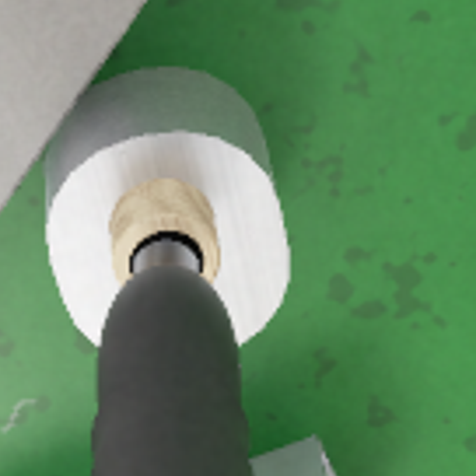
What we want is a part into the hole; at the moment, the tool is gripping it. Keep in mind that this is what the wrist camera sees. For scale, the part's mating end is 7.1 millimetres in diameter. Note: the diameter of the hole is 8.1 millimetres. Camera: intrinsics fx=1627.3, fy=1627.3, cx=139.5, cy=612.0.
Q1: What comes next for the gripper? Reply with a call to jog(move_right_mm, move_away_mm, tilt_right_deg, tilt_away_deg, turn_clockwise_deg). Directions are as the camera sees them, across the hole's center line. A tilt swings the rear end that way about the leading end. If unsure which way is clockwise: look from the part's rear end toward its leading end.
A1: jog(0.2, -0.4, 2, 7, 0)
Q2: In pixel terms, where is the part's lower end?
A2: (165, 269)
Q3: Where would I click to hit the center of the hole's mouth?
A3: (166, 263)
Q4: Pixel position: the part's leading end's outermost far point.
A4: (169, 299)
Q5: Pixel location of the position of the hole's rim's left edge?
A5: (129, 268)
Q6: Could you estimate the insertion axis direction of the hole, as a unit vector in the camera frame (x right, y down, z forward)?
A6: [-0.06, -0.71, 0.70]
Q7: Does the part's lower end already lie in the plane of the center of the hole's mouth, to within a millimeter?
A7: Yes
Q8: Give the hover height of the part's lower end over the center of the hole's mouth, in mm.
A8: 0.6 mm
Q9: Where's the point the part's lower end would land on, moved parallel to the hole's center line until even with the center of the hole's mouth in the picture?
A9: (165, 266)
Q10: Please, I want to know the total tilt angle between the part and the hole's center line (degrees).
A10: 8°
